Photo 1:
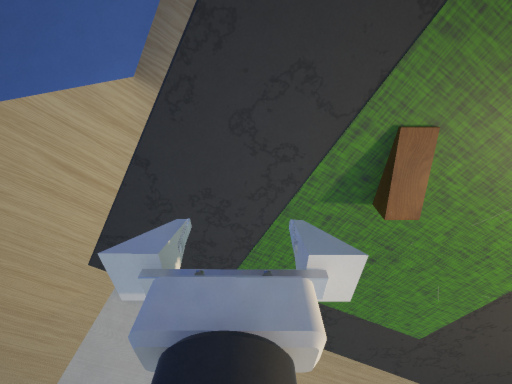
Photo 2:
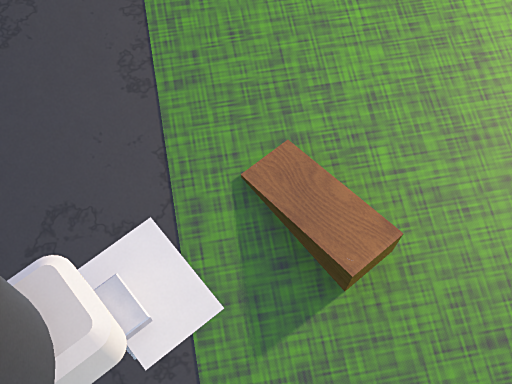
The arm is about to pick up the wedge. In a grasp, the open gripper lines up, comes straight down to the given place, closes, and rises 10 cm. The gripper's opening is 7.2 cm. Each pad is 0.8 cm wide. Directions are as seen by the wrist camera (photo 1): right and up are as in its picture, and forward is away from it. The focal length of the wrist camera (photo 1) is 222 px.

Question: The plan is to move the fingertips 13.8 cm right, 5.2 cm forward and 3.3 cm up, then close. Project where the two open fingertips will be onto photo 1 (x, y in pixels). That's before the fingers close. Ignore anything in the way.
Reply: (349, 181) and (423, 182)

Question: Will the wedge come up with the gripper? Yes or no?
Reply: Yes

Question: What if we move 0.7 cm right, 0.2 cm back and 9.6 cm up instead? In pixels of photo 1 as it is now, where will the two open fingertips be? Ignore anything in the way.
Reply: (200, 91) and (299, 92)

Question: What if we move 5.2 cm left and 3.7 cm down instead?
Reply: (119, 273) and (217, 273)

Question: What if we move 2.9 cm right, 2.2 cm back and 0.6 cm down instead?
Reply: (226, 236) and (340, 237)
